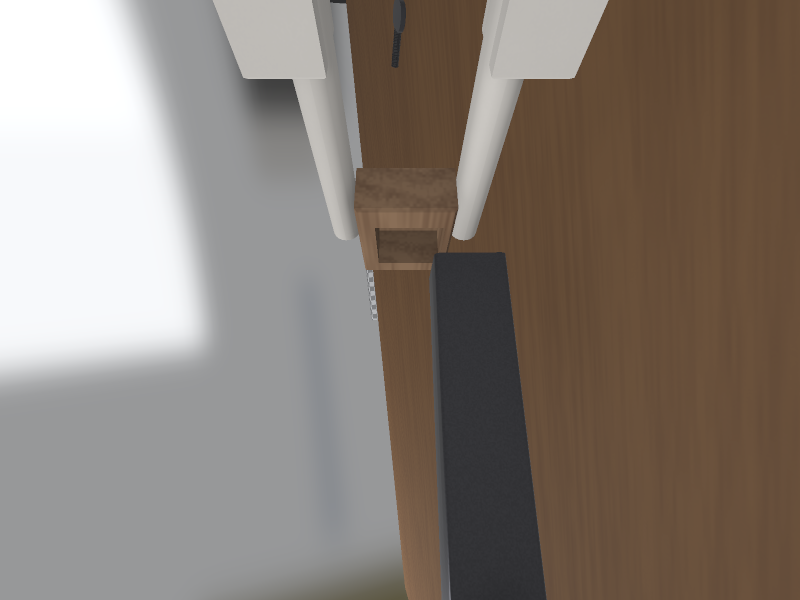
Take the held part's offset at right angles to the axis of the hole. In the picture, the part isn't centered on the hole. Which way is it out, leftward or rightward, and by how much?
Rightward, 24.8 mm
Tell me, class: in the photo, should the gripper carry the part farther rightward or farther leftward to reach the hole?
It should carry it farther leftward.
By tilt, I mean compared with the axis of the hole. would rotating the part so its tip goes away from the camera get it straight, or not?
yes
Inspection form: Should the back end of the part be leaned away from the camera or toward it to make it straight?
The back end should be leaned 4° toward the camera.
